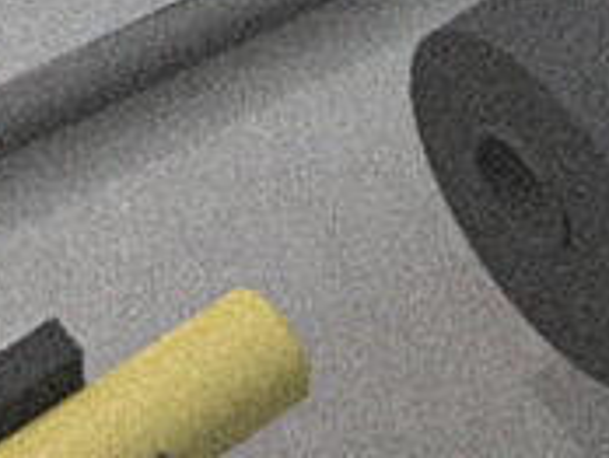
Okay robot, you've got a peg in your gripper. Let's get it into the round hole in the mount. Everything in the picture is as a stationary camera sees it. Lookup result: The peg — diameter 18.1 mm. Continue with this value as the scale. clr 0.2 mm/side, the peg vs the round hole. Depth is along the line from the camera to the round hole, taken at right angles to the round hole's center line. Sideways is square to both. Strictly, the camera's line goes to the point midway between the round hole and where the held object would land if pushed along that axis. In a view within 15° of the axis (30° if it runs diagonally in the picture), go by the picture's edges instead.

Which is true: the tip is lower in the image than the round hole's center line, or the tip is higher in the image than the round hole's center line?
higher

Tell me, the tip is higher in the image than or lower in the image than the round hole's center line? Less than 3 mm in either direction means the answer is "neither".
neither

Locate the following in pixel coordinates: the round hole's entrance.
(516, 191)

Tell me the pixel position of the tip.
(278, 339)

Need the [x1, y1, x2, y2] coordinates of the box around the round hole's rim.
[476, 136, 557, 247]

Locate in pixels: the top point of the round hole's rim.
(481, 138)

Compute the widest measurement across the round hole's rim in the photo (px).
129 px

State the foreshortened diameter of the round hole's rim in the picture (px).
48 px

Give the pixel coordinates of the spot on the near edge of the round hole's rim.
(536, 178)

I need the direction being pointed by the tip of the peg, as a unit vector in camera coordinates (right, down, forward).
[0.78, -0.45, 0.43]

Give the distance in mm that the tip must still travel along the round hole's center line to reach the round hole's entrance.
42 mm

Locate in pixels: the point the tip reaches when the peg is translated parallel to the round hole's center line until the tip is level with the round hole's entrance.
(510, 186)
